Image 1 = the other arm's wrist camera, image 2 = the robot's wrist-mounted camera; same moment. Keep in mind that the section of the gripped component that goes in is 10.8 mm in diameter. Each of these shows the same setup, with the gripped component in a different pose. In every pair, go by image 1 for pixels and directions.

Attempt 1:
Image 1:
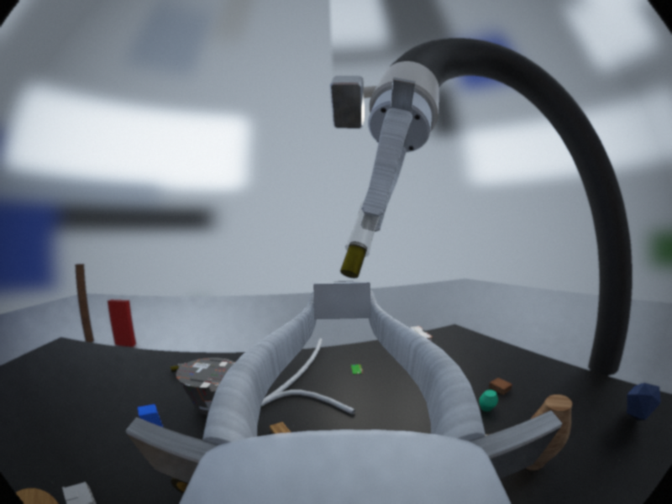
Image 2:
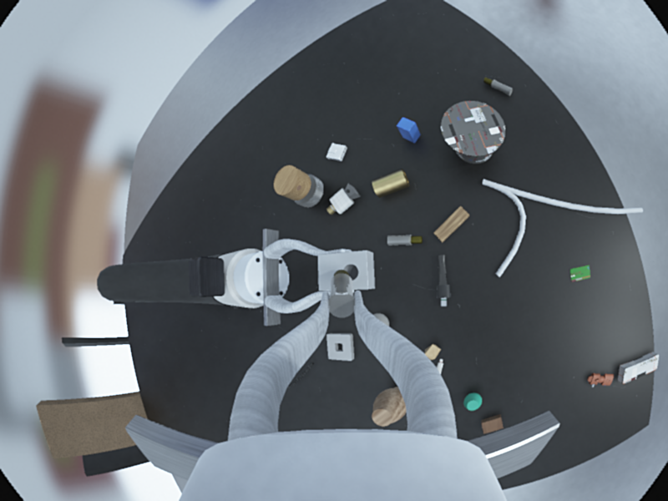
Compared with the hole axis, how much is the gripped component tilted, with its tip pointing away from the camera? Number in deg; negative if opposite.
-22.7
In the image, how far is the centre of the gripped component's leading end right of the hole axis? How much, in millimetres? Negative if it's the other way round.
3
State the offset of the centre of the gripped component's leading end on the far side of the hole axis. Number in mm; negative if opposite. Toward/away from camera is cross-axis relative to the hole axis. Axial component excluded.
-5
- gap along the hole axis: 4 mm

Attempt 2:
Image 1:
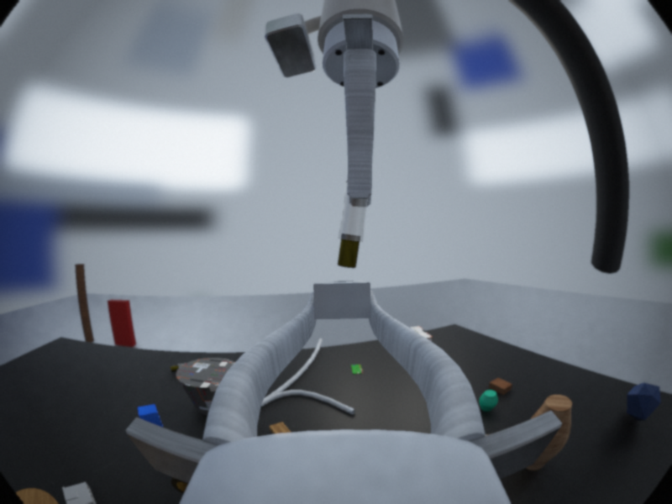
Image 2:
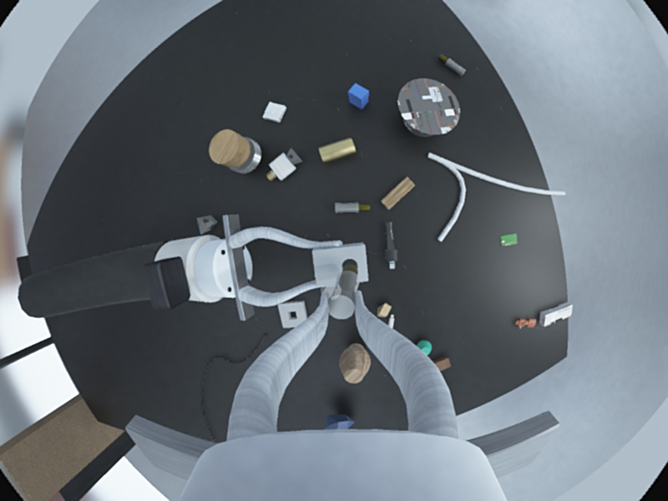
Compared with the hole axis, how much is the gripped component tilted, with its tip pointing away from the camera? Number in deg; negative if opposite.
9.0
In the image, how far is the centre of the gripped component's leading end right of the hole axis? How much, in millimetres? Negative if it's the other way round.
2
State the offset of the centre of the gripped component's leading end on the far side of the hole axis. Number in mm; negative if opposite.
0
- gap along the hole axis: 8 mm

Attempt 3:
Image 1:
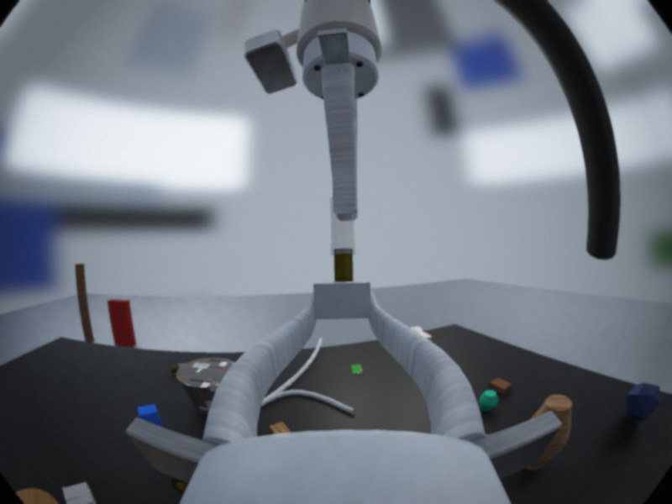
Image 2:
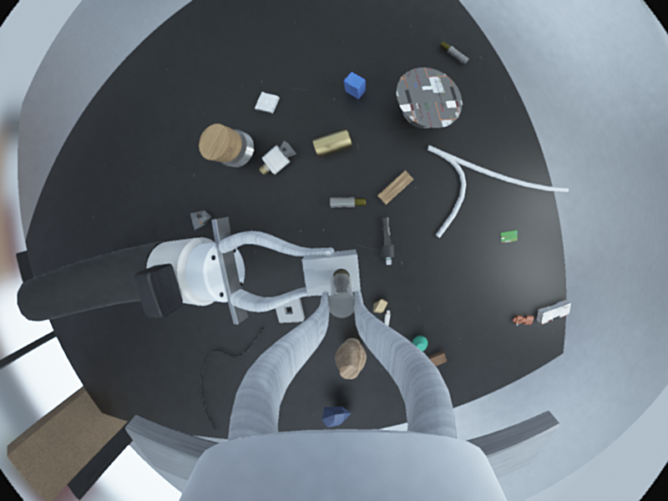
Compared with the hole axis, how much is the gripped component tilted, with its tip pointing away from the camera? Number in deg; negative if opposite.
0.0
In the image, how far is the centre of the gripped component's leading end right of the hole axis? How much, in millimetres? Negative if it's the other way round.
0
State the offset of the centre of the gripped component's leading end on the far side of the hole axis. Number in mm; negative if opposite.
0
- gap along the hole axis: 0 mm

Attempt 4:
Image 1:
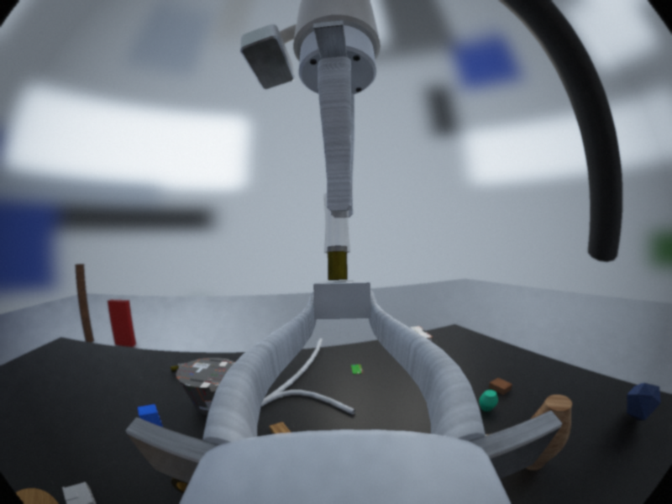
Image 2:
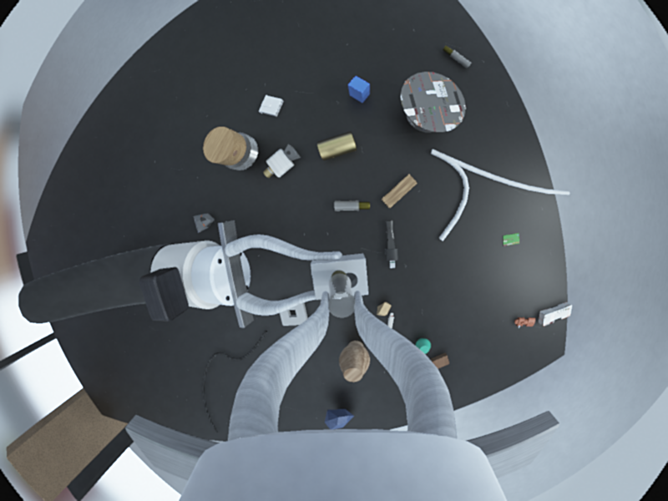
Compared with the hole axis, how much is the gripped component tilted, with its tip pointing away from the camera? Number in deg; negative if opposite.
-2.0
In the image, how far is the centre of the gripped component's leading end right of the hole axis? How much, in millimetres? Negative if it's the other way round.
-3
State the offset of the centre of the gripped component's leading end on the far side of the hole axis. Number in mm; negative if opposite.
-7
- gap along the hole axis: 1 mm

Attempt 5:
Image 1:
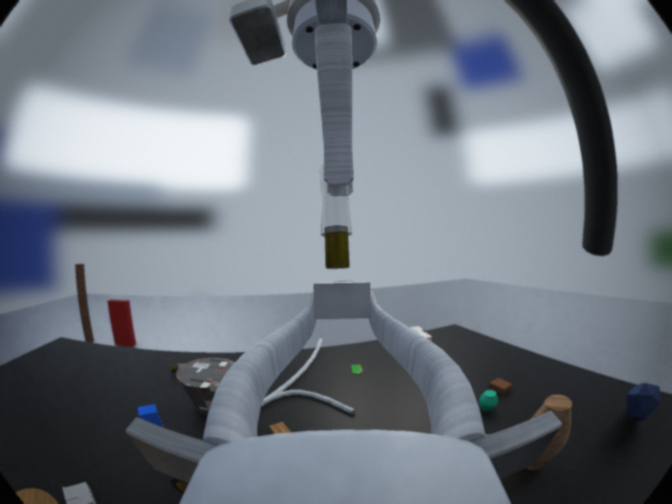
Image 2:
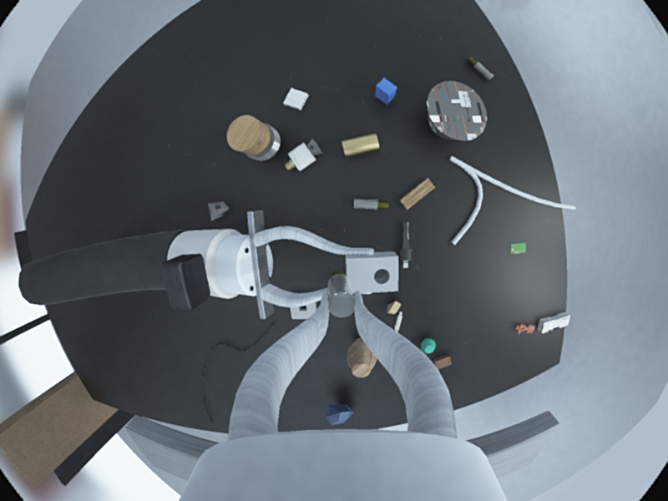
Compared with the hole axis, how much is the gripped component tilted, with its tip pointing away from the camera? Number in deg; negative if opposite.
-2.7
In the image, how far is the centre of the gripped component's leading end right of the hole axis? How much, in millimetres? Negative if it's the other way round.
-3
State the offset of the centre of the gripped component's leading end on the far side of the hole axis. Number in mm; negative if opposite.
-31
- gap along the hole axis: 7 mm

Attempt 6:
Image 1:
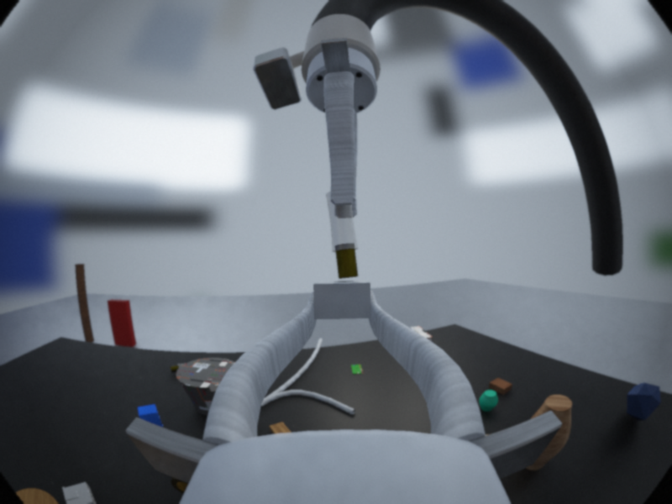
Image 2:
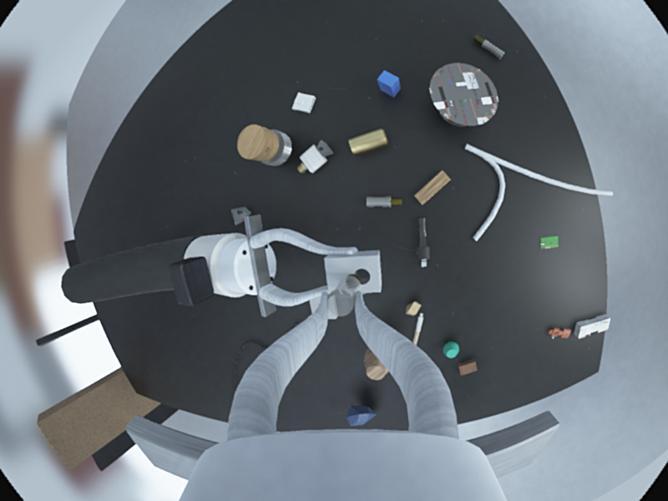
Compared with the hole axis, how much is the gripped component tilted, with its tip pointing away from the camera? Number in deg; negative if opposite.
-0.9
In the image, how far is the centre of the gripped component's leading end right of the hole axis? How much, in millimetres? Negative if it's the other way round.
3
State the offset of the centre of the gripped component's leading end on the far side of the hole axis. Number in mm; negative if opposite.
-6
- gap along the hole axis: 2 mm
